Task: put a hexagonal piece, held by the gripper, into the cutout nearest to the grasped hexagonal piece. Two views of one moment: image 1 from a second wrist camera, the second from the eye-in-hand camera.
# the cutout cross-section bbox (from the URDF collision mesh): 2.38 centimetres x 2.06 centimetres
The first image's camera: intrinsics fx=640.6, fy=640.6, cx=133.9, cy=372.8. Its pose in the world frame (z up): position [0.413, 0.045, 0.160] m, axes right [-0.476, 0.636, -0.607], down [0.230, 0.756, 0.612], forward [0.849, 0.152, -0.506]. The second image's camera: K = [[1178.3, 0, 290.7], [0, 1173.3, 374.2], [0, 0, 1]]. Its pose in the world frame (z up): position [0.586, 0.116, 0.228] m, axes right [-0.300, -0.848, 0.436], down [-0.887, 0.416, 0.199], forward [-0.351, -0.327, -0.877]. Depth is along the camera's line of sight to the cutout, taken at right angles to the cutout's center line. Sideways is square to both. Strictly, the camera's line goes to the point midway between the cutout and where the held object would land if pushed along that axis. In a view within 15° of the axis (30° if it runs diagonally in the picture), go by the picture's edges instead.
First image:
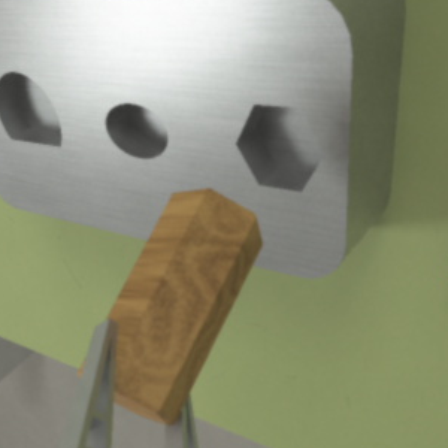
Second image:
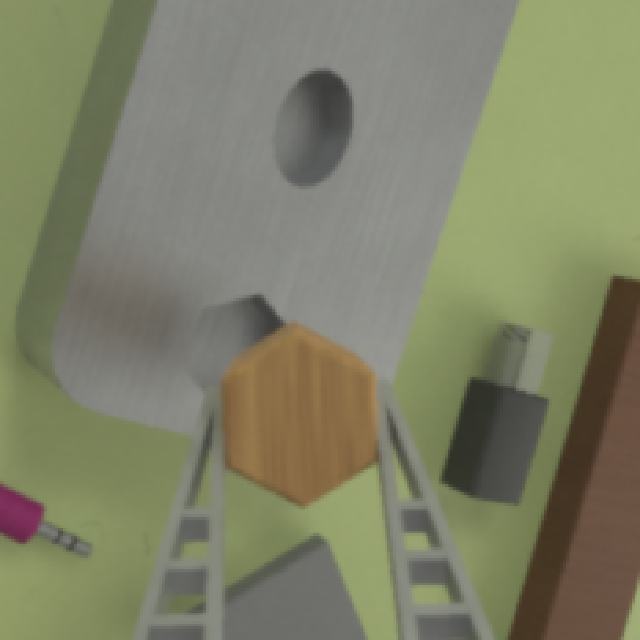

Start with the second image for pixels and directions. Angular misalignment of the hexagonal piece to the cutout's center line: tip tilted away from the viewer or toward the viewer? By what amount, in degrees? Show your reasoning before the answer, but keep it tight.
Tip at (296, 389)
30 mm back along its center line: (298, 408)
If it were straight, that would be at (387, 432)
The difference has a component of 79.1 px toward the viewer
At about 5.95 px/mm, that's 79.1 / 5.95 = 13.3 mm
Its back end leans asin(13.3 / 30) = 26° that way, so its tip points away from the viewer
Answer: away, 26 deg
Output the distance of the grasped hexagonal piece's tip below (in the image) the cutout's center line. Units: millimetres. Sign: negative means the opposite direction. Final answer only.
1.6
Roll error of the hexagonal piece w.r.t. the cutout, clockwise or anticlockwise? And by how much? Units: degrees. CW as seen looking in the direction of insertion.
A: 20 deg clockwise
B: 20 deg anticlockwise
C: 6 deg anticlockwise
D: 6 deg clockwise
B
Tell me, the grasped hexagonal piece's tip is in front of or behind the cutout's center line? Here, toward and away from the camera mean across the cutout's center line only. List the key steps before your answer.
The second image: tip at (296, 389), cutout at (241, 353)
The first image: tip at (219, 216), cutout at (278, 149)
Let g be the gap along the axis, d the offset away from the second image's camera, and s the offset downward in the second image
s ≈ 1.6 mm
In the second image it looks 10.8 mm out along the axis: 0.44 g + 0.9 d - 0.01 s = 10.8
In the first image it looks 17.8 mm out along the axis: 0.61 g - 0.61 d - 0.51 s = 17.8
Solving: g = 28.6 mm, d = -1.9 mm
Answer: in front
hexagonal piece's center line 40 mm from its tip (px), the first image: (137, 376)
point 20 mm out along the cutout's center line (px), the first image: (234, 188)
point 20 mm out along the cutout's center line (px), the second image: (287, 374)
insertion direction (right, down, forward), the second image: [-0.44, -0.20, 0.88]
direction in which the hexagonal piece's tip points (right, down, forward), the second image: [-0.01, -0.08, 1.00]
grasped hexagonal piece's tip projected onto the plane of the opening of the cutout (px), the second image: (229, 357)
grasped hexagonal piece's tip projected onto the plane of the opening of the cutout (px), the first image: (283, 158)
